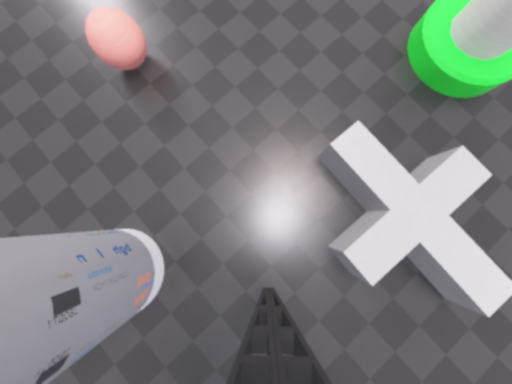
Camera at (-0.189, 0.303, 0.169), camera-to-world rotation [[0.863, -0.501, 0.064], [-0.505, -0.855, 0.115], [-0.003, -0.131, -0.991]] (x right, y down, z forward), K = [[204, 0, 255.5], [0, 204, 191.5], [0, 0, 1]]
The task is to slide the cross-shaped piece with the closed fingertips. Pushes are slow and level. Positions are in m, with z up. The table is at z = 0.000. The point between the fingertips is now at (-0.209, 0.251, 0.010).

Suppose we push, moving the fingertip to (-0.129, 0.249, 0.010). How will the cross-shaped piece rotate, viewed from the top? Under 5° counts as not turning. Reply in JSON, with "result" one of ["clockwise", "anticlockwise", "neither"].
{"result": "neither"}

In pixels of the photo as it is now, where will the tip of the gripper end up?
(359, 240)

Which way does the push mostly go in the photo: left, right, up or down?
right

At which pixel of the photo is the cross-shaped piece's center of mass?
(403, 213)

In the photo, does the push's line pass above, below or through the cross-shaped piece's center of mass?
Through it
